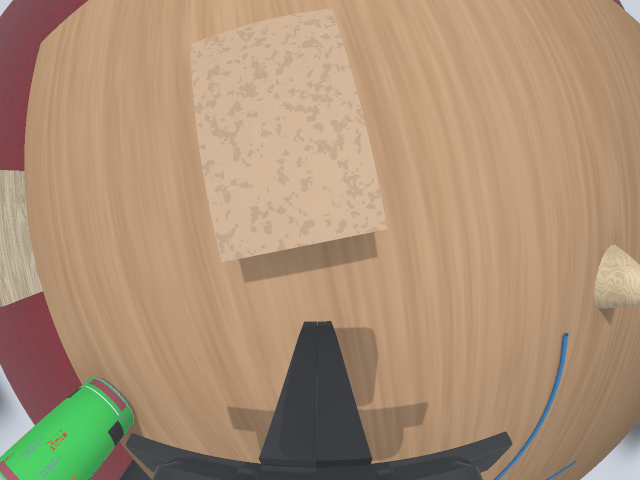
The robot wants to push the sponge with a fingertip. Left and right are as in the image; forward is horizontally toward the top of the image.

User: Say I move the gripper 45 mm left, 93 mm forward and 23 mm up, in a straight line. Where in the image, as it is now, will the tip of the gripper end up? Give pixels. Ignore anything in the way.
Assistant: (203, 129)

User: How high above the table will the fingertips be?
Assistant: 28 mm

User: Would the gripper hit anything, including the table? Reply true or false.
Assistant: true

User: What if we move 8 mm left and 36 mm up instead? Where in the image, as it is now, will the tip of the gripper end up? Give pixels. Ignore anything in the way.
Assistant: (295, 373)

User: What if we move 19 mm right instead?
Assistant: (356, 331)
